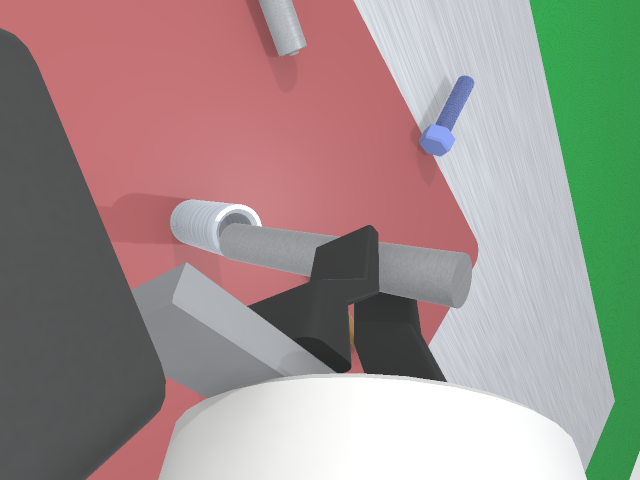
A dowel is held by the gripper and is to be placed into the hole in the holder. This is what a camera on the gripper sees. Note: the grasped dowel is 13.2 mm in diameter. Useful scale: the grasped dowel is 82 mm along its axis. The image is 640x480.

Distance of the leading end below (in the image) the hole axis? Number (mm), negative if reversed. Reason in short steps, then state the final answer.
Leading end at [234, 241], hole at [238, 231]
Gap along the axis ≈ 3.3 mm
Pushed straight in, it lands at [230, 240]
Its miss has a component of 10.1 px toward the bottom of the picture
Scale that way ≈ 2.75 px/mm
Offset = 10.1 / 2.75 = 3.7 mm
Answer: 3.7
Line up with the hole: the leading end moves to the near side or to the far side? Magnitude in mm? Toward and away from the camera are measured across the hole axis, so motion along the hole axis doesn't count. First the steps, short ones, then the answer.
Leading end at [234, 241], hole at [238, 231]
Gap along the axis ≈ 3.3 mm
Pushed straight in, it lands at [230, 240]
Its miss has a component of 5.7 px to the near side
Scale that way ≈ 2.48 px/mm
Offset = 5.7 / 2.48 = 2.3 mm
Answer: Far side, 2.3 mm
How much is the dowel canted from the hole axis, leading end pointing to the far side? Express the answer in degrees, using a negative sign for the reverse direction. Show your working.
If it were straight, the dowel would be seen about 28° from end-on
It's seen about 40° from end-on
Its rear end leans 40 - 28 = 12° to the far side, so its leading end points to the near side
Answer: -12
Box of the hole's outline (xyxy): [220, 213, 254, 250]
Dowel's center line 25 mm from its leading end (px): [285, 250]
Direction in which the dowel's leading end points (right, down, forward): [-0.78, -0.11, 0.61]
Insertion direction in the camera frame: [-0.63, -0.11, 0.77]
